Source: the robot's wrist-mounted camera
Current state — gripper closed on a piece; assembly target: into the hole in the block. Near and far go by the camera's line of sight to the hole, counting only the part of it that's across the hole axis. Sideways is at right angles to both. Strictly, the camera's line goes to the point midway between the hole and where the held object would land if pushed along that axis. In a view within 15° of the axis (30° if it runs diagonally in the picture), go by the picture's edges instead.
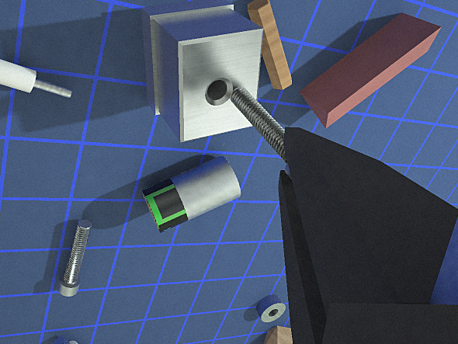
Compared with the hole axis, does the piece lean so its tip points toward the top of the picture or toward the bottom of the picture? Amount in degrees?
3 deg up
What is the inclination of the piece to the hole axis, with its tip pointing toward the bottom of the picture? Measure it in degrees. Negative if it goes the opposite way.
-3
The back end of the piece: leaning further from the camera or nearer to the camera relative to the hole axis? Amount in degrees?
11 deg further
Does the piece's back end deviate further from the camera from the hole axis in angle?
Yes
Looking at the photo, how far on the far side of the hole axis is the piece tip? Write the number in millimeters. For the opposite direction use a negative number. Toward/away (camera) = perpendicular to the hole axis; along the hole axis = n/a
7
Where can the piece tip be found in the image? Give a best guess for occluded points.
[237, 94]
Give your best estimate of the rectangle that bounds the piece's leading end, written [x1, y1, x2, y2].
[229, 86, 245, 101]
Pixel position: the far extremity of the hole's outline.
[225, 97]
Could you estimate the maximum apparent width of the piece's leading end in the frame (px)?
19
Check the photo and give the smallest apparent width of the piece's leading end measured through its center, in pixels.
12
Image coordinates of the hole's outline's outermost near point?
[212, 85]
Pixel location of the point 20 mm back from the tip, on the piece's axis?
[264, 123]
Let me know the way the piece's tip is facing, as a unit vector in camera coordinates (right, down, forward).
[-0.42, -0.64, 0.64]
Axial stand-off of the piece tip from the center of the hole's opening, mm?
1 mm
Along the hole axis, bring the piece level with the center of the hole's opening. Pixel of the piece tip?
[236, 93]
